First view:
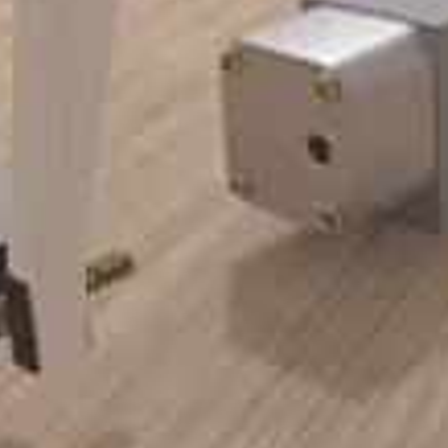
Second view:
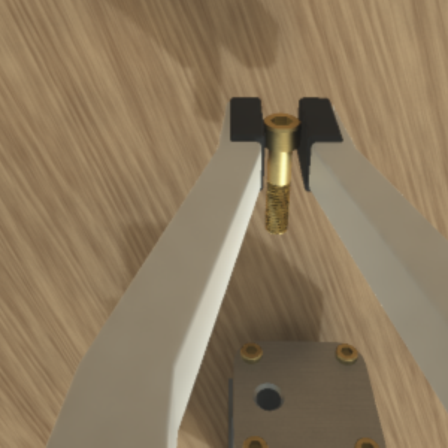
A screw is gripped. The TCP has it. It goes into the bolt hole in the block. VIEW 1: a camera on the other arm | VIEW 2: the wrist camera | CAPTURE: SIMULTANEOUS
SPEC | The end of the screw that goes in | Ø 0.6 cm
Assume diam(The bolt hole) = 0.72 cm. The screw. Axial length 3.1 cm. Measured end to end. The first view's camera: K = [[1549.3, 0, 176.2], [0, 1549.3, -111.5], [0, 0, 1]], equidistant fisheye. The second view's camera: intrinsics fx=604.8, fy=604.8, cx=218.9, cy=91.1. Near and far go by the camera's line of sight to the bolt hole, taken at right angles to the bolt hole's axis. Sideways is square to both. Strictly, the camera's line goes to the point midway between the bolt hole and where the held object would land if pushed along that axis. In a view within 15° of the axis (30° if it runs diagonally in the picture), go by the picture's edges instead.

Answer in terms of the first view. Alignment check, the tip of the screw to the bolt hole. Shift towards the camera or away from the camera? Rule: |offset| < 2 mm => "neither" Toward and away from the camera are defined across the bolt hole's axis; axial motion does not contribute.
Towards
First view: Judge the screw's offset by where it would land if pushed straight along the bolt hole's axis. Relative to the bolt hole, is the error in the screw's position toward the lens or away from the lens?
Away from the lens
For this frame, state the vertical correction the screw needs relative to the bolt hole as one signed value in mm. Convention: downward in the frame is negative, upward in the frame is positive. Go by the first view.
+4 mm
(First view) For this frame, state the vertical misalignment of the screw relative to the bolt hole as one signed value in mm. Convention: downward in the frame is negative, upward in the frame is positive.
-4 mm
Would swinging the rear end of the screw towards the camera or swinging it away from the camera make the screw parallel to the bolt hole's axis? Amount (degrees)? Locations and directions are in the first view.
0°
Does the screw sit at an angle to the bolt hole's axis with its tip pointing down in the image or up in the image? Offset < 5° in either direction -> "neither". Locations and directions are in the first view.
neither
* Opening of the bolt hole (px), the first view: [316, 151]
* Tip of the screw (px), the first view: [127, 262]
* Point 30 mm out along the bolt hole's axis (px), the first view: [219, 197]
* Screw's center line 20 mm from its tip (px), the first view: [48, 298]
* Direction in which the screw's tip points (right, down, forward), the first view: [0.74, -0.21, 0.64]
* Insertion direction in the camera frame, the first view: [0.74, -0.21, 0.64]
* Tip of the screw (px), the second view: [276, 227]
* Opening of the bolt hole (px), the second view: [268, 396]
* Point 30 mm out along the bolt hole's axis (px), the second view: [272, 319]
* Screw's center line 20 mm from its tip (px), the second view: [279, 160]
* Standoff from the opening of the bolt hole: 56 mm
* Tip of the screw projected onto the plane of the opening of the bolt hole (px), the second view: [268, 381]
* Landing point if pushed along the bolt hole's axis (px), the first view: [317, 172]
